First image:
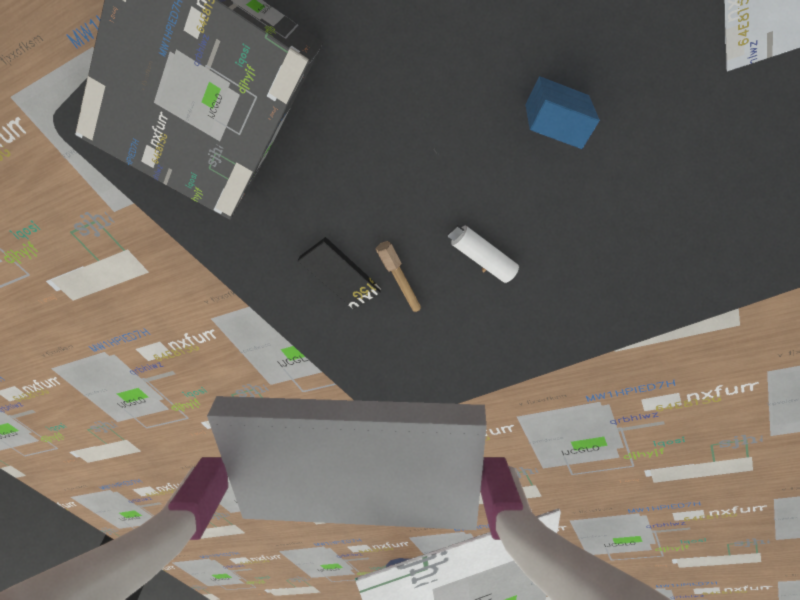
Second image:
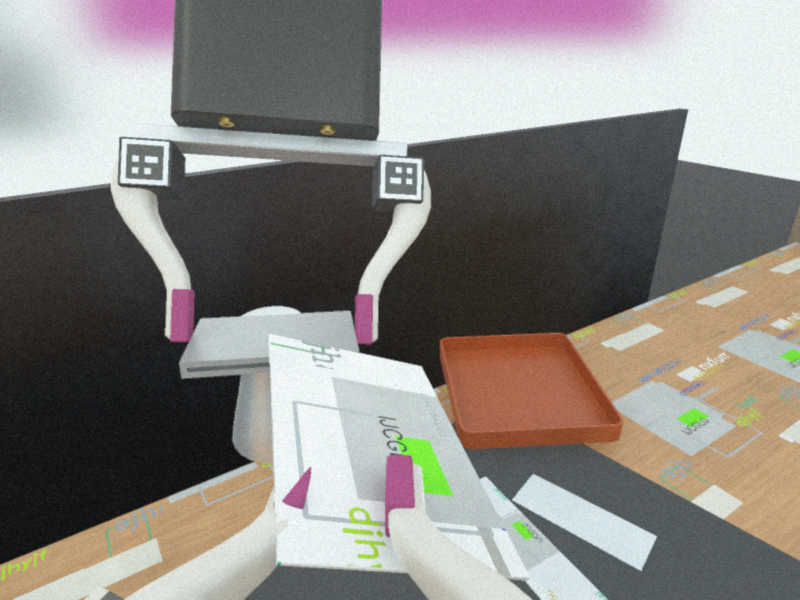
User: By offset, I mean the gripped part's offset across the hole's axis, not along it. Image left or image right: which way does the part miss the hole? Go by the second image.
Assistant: Image right

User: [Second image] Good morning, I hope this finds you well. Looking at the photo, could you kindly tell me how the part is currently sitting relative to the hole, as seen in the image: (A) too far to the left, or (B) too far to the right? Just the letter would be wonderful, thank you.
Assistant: B

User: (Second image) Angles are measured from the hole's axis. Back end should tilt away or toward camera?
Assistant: toward

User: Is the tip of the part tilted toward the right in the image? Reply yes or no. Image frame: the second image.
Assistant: no

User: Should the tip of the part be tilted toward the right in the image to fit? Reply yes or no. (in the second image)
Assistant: yes

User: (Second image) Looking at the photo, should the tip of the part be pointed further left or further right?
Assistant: It should be pointed further right.

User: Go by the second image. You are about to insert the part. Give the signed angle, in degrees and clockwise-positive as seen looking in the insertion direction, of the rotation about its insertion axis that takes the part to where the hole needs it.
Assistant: -19.8°

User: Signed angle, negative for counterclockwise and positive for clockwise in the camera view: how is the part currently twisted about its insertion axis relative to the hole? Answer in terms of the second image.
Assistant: 19.8°

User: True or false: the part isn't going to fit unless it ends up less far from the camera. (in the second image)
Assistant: False

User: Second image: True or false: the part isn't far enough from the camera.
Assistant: True

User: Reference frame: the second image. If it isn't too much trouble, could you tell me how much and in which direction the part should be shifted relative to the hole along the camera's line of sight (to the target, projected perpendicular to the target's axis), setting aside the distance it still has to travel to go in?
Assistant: 5.2 mm away from the camera

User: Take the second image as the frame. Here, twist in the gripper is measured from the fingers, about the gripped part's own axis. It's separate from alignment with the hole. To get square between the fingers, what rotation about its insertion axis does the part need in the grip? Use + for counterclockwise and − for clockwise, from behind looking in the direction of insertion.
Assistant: 21.2°

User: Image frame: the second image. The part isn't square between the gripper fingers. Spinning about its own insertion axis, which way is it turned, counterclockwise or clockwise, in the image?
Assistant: clockwise

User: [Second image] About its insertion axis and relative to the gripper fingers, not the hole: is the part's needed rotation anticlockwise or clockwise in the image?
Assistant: anticlockwise
